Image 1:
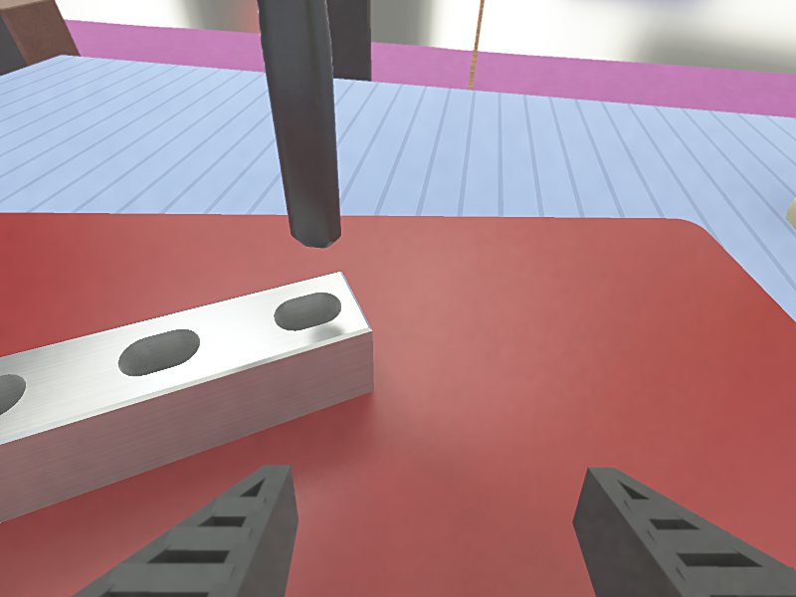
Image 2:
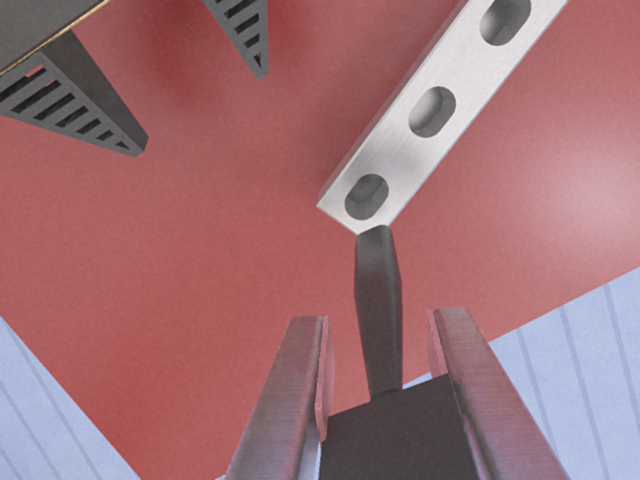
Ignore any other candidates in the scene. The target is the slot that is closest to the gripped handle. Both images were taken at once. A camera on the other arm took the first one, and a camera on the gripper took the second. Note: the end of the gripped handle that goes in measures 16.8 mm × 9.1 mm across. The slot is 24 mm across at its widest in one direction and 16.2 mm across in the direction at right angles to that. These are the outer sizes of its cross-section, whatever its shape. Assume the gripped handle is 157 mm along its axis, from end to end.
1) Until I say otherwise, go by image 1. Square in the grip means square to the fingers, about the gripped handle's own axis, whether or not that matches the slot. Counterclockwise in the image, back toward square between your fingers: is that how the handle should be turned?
No
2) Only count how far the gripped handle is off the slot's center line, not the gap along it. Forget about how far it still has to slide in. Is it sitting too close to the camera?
No
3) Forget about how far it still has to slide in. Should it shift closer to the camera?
Yes
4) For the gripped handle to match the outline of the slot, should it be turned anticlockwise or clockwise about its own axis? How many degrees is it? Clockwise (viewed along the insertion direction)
28° anticlockwise
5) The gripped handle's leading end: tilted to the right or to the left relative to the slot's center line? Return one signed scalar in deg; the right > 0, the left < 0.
-1
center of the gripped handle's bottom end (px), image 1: (317, 242)
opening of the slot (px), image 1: (308, 310)
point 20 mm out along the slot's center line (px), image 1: (300, 267)
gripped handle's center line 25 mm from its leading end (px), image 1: (309, 174)
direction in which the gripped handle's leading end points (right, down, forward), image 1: [-0.05, 0.72, 0.69]
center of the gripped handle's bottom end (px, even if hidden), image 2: (373, 235)
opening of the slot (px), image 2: (366, 197)
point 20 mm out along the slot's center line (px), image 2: (367, 207)
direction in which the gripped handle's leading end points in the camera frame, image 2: [0.07, -0.31, 0.95]
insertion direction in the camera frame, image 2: [0.05, -0.30, 0.95]
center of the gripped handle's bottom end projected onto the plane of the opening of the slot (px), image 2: (371, 221)
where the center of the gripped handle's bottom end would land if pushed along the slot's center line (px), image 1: (323, 288)
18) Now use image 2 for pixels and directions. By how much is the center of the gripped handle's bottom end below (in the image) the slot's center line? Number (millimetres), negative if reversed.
11.9
